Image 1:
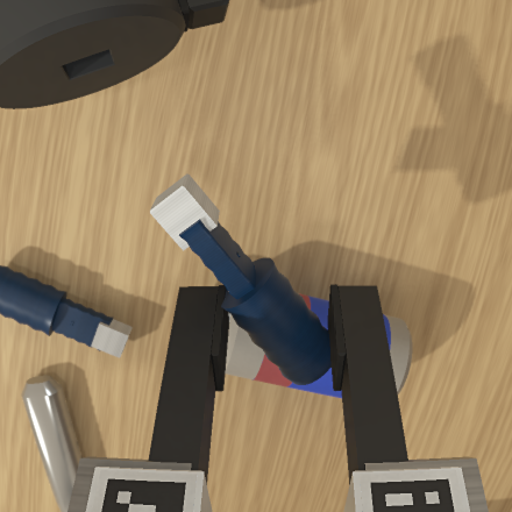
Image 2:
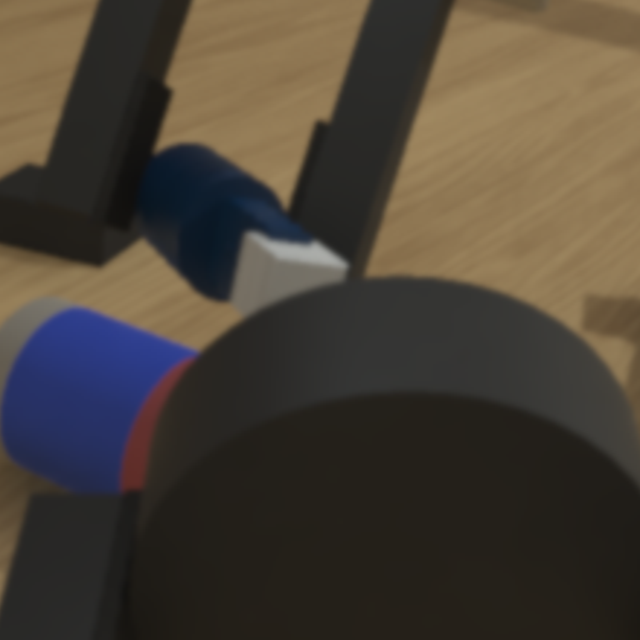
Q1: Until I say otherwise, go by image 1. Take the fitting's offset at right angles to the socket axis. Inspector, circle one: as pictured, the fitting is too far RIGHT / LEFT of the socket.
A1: Right
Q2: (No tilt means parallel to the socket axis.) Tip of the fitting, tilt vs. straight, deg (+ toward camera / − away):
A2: 14°
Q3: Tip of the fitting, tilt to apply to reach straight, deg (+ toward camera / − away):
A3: -14°
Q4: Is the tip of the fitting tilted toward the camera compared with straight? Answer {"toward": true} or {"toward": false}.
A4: {"toward": true}
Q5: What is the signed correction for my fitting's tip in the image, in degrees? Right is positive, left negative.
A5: 22°
